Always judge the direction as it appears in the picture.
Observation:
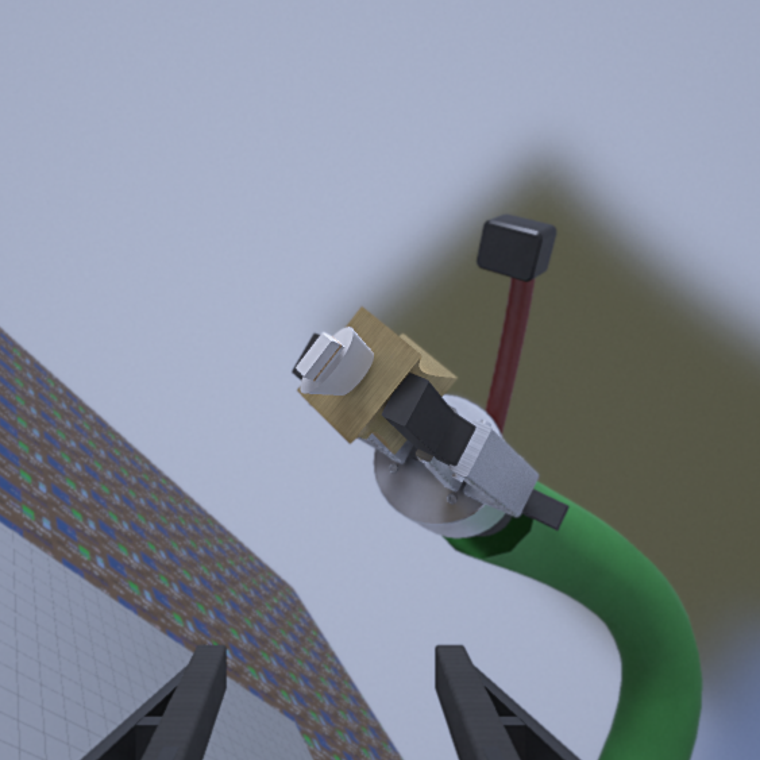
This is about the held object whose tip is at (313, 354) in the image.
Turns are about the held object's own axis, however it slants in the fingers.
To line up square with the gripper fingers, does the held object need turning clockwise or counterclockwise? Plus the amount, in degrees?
counterclockwise, 16°
